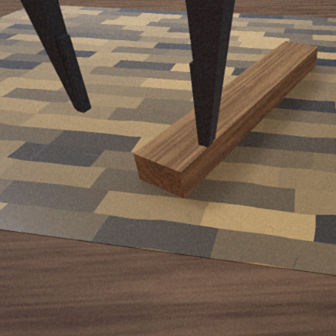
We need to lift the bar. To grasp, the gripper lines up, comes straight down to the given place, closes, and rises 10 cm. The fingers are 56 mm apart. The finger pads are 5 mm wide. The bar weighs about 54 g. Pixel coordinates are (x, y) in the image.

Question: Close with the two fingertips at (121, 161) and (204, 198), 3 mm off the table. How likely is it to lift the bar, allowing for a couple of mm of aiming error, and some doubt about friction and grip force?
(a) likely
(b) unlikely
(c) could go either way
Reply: a
